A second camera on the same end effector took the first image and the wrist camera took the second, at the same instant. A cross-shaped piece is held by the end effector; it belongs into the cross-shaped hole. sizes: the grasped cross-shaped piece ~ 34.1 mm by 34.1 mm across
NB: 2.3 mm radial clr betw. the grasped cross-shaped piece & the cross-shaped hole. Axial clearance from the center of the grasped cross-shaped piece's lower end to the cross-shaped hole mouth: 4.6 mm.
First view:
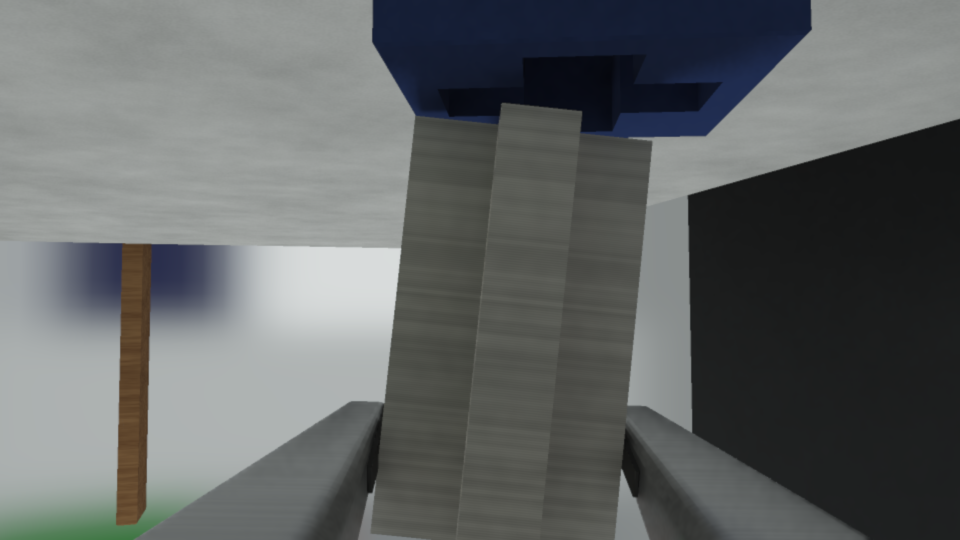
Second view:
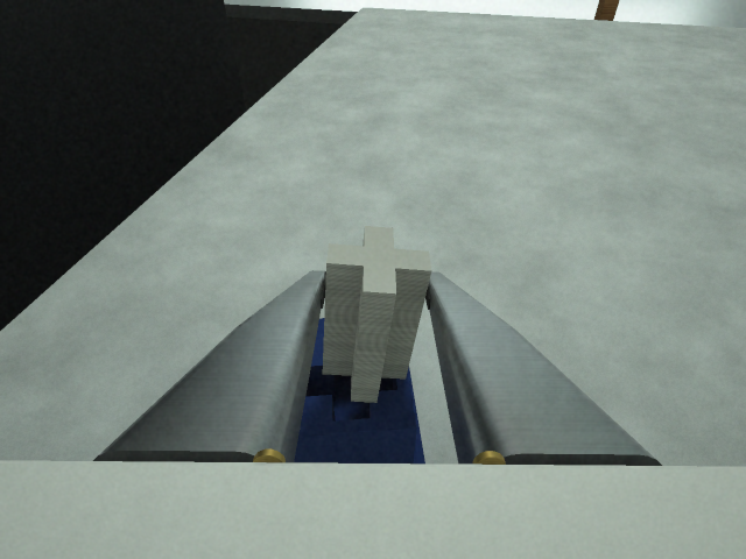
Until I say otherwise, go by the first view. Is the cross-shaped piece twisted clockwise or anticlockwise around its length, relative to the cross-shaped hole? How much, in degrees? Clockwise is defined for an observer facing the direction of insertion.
5 degrees clockwise
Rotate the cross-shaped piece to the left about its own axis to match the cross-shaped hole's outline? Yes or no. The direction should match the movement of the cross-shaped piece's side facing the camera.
yes
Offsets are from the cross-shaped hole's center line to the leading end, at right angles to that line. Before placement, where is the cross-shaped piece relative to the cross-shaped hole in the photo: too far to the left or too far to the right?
It's too far to the left.
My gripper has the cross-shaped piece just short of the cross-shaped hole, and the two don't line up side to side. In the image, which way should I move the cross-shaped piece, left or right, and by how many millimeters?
Right, 6.5 mm
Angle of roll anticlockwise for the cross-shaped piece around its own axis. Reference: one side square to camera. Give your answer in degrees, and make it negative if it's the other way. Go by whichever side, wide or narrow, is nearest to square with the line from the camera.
-3
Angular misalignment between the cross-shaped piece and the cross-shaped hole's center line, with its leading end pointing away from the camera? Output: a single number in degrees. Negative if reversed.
0
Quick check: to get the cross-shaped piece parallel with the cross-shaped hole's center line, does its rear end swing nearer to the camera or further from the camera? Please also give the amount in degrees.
0 degrees
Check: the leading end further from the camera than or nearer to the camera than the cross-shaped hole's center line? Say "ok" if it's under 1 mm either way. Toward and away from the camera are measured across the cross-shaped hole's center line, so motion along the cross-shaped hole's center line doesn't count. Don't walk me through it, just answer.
further
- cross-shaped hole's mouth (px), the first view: (575, 100)
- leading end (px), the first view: (531, 136)
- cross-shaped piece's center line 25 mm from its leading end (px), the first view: (514, 302)
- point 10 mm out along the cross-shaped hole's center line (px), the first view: (575, 168)
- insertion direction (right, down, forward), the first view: [0.00, -1.00, 0.05]
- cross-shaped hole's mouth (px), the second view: (349, 377)
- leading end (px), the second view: (364, 366)
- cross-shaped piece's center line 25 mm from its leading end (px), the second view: (369, 326)
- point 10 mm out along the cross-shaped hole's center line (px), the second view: (348, 363)
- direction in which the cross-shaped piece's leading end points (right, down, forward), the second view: [-0.10, 0.74, 0.67]
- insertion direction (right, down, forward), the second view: [0.01, 0.73, 0.68]
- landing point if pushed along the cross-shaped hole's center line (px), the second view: (364, 373)
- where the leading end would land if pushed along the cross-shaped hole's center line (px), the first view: (531, 105)
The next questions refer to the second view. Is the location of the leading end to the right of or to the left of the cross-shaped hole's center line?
right
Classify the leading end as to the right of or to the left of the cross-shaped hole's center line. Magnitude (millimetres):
6.4 mm right
